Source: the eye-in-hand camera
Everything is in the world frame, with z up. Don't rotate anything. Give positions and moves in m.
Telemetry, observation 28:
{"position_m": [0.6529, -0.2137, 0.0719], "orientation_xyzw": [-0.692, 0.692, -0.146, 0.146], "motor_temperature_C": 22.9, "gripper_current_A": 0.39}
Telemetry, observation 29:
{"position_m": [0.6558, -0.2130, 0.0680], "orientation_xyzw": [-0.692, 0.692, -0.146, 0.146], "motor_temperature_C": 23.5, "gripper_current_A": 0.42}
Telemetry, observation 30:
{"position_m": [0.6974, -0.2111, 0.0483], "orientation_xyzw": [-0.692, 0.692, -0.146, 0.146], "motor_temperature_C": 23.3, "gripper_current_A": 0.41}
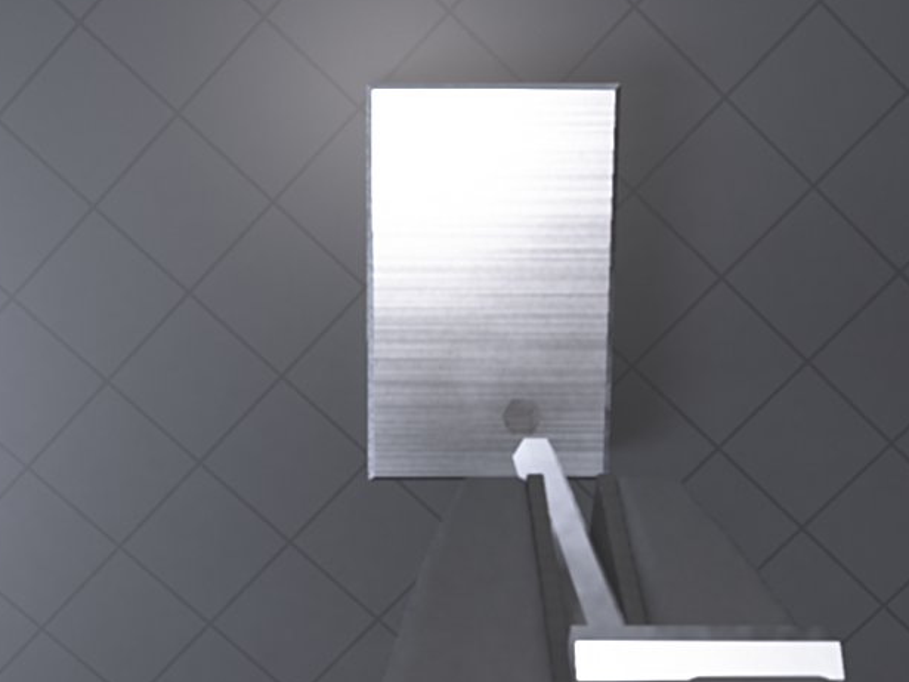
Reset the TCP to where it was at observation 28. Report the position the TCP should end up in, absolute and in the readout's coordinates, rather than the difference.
[0.6529, -0.2137, 0.0719]
